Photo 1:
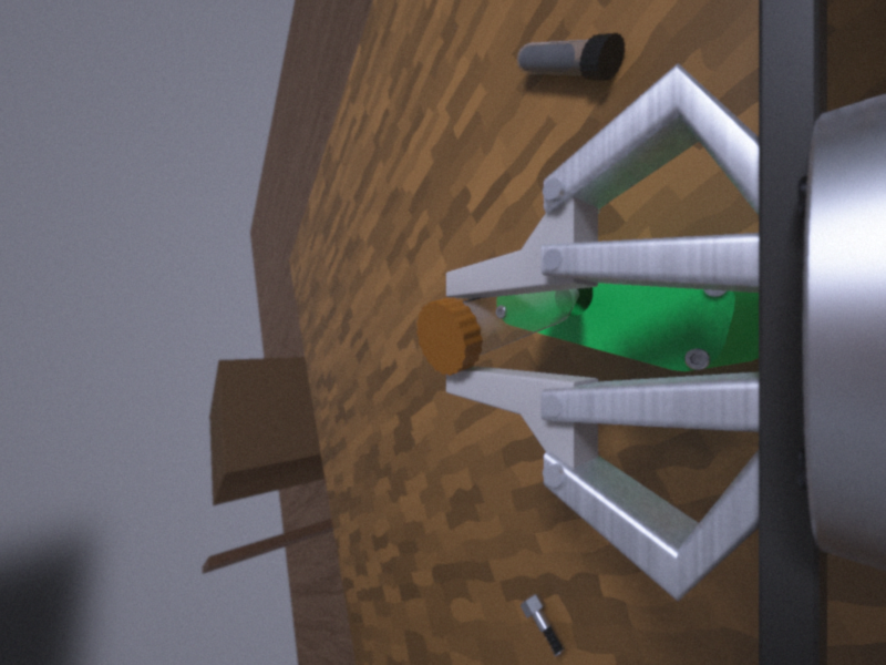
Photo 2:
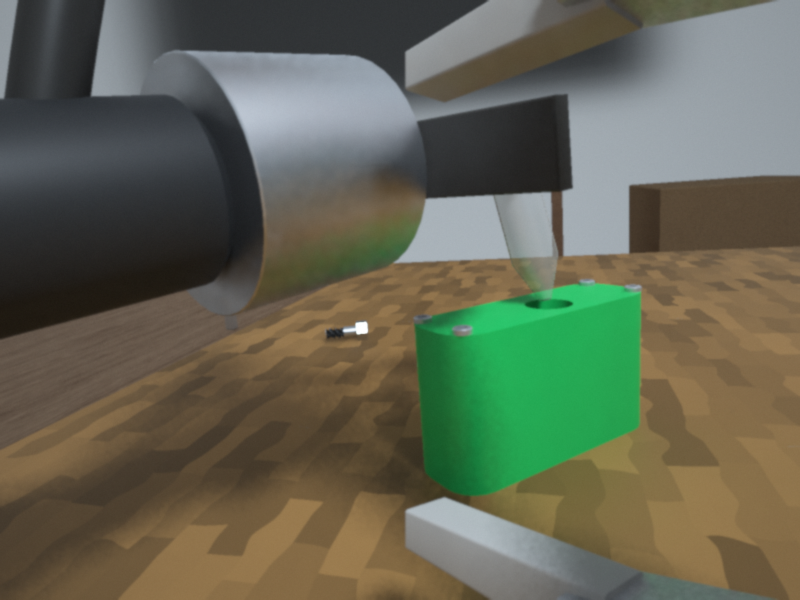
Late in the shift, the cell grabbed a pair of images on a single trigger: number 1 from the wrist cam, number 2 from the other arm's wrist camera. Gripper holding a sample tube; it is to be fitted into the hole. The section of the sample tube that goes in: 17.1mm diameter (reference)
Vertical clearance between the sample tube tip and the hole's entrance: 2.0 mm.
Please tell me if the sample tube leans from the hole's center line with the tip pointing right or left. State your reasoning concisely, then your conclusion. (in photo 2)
Tip at (545, 299)
30 mm back along its center line: (524, 221)
If it were straight, that would be at (543, 218)
The difference has a component of 19.3 px left
At about 2.81 px/mm, that's 19.3 / 2.81 = 6.9 mm
Its tail end leans asin(6.9 / 30) = 13° that way, so its tip points right
Answer: Right

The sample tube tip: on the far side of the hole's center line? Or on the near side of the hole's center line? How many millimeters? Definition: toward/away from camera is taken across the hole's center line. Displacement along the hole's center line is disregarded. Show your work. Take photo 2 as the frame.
Photo 2: tip at (545, 299), hole at (548, 304)
Photo 1: tip at (574, 293), hole at (573, 294)
Let g be the gap along the axis, d the offset away from photo 2's camera, and s the offset to the right in photo 2
s ≈ -1.0 mm
In photo 2 it looks 1.6 mm out along the axis: 0.98 g + 0.22 d = 1.6
In photo 1 it looks -0.3 mm across the axis (down is positive): 0.67 d - 0.75 s = -0.3
Solving: g = 2.0 mm, d = -1.6 mm
Answer: Near side, 1.6 mm
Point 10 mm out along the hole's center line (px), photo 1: (558, 292)
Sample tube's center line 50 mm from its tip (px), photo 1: (488, 322)
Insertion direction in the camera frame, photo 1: [0.81, 0.00, 0.59]
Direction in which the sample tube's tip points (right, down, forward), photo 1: [0.76, -0.25, 0.60]
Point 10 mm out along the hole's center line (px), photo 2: (547, 277)
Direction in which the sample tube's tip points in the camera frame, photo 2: [0.27, 0.96, 0.04]
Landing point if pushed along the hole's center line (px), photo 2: (545, 304)
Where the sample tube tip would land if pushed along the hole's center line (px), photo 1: (577, 293)

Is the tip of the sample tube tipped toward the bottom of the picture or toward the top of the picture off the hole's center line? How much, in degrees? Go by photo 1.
Up, 14°

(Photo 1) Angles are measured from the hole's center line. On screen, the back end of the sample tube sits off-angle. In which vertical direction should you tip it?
Up

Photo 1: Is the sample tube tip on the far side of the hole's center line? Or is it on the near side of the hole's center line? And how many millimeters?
Near side, 1.8 mm

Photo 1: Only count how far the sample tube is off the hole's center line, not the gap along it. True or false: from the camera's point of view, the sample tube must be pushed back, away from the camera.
True

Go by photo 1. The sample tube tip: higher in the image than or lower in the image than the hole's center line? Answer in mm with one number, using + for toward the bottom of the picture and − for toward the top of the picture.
-0.3
